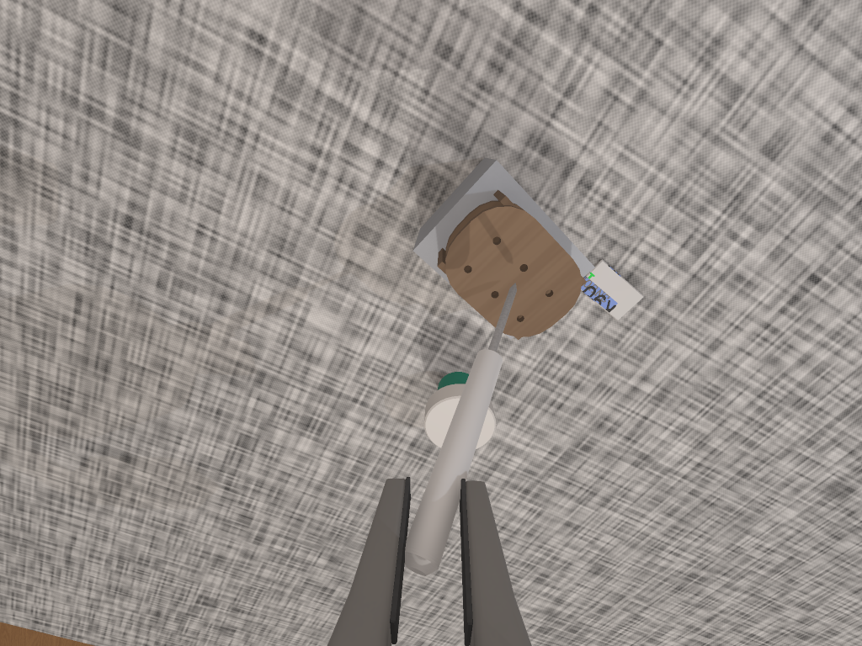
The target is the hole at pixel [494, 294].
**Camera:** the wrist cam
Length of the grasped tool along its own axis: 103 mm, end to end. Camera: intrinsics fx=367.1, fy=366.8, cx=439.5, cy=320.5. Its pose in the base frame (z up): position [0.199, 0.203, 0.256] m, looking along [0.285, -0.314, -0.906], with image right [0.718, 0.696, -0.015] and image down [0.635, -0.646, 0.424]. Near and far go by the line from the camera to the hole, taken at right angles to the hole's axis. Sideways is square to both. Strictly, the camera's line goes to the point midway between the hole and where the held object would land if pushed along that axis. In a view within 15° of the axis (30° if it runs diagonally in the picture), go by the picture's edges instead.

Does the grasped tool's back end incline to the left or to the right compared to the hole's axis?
Left

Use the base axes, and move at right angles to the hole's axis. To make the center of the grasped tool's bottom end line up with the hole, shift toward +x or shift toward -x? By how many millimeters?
+x, 0.1 mm

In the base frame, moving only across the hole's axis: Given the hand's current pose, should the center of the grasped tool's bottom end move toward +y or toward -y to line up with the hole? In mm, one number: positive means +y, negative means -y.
-10.1

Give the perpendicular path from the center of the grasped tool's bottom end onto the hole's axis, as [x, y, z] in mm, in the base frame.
[0.1, -10.1, 0.0]

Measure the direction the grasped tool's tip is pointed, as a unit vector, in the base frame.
[0.01, 0.46, -0.89]

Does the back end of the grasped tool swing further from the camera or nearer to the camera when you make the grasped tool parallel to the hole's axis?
Nearer

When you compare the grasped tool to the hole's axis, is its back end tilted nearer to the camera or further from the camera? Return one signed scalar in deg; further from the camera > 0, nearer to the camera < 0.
9.7

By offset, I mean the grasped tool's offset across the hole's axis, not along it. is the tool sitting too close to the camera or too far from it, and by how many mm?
too close to the camera, 3.7 mm

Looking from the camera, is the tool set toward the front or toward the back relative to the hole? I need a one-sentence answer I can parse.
It is set toward the front.

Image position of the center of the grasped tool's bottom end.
(515, 283)

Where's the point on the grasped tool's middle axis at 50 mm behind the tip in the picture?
(482, 379)

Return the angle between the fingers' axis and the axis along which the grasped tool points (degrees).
25.4°

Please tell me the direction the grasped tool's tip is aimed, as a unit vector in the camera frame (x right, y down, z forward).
[0.34, -0.67, 0.66]

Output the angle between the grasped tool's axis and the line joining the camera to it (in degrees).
38.6°

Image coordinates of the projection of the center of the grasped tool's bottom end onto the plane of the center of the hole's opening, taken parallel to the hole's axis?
(512, 278)

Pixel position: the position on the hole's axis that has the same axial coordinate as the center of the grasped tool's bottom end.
(496, 300)

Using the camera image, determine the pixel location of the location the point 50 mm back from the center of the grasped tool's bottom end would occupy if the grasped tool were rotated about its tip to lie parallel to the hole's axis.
(546, 342)
